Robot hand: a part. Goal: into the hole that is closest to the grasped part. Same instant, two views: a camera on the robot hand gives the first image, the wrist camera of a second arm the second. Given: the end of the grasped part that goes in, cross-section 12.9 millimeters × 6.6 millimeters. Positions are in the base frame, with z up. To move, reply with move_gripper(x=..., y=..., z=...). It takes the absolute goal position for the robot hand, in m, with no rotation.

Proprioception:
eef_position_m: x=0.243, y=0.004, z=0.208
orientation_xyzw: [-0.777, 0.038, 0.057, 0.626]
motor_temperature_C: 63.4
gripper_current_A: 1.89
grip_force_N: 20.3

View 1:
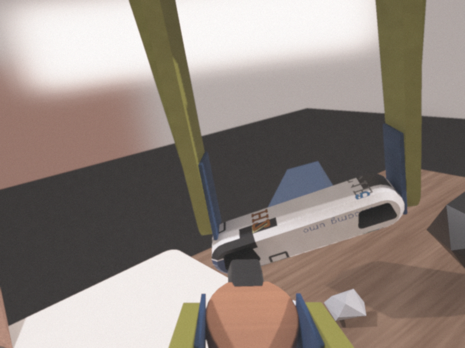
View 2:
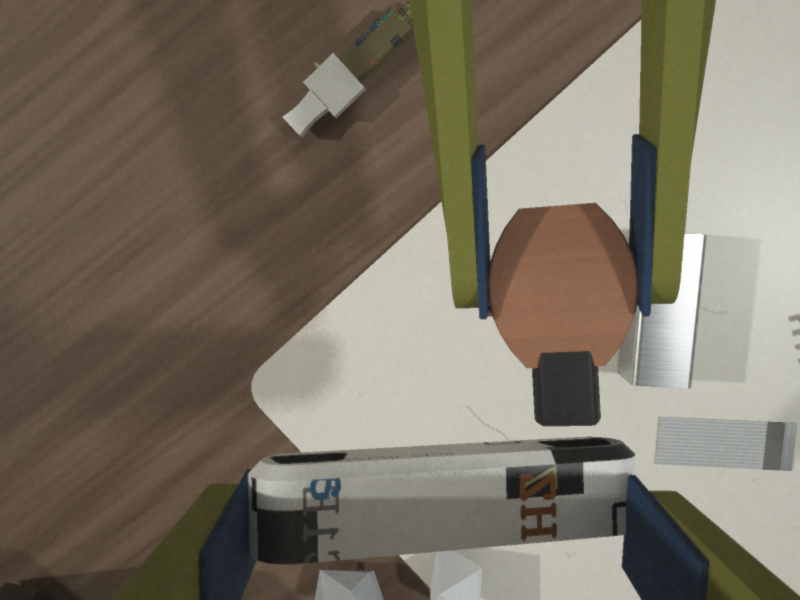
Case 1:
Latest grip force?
20.3 N
